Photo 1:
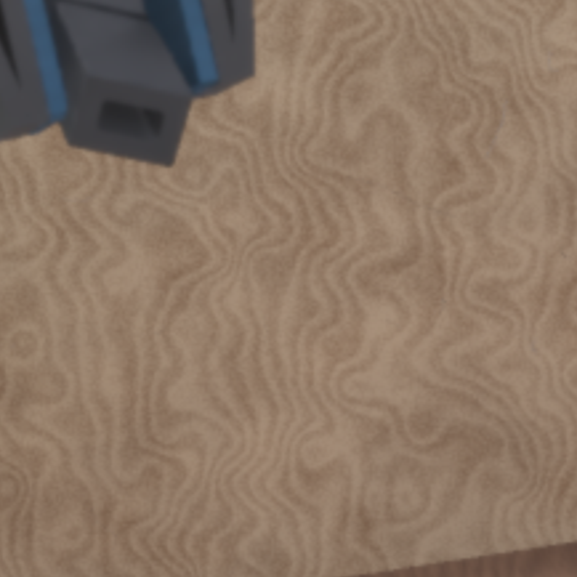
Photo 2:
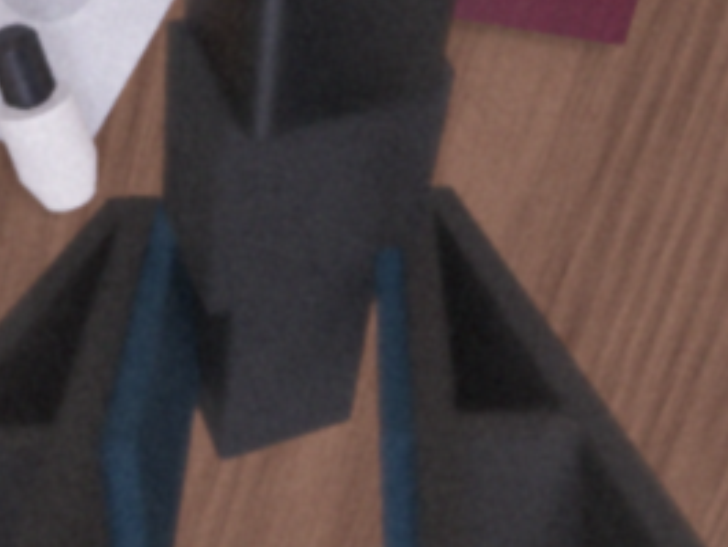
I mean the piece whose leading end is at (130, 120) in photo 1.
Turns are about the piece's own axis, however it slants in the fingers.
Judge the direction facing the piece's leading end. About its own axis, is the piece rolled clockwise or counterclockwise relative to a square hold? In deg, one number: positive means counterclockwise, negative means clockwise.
-22
